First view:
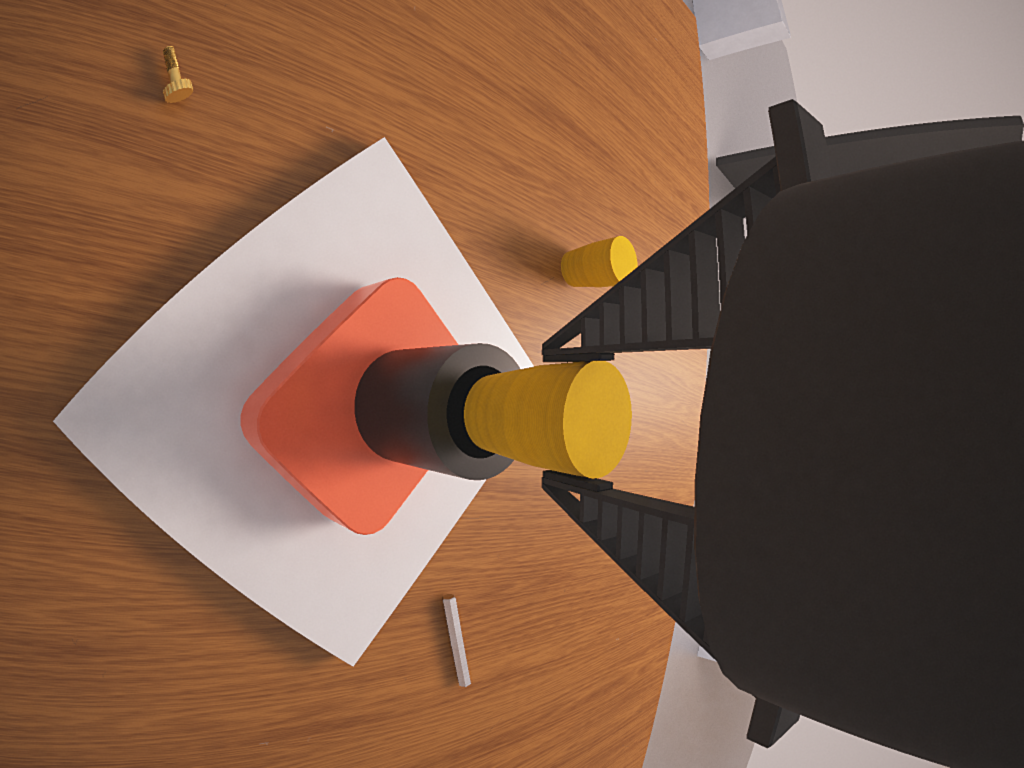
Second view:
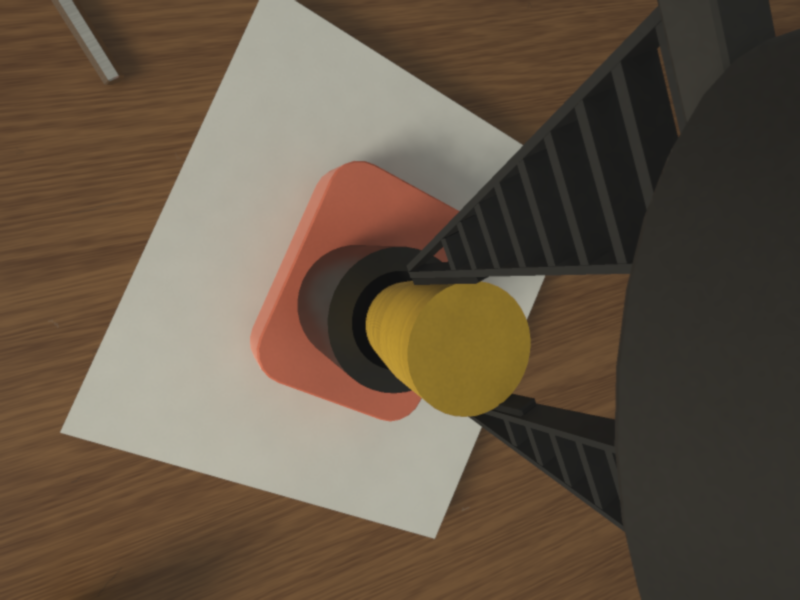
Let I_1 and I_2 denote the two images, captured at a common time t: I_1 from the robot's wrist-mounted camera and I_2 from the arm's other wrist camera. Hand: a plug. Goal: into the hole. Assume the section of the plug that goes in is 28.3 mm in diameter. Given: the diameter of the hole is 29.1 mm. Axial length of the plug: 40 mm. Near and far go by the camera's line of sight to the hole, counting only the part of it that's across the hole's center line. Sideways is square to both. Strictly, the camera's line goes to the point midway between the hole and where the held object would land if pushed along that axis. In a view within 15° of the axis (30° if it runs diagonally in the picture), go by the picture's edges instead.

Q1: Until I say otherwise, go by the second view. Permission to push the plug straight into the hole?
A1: Yes. It's lined up and straight, so push it straight in.
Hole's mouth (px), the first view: (483, 412)
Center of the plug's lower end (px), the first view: (493, 412)
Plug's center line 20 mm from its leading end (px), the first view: (542, 416)
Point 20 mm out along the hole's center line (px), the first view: (530, 415)
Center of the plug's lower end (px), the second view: (405, 323)
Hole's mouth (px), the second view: (400, 320)
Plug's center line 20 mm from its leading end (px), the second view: (434, 334)
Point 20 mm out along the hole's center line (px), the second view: (427, 331)
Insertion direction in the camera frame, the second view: [-0.35, -0.10, 0.93]
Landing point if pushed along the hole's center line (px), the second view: (399, 321)
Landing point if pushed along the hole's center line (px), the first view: (483, 412)
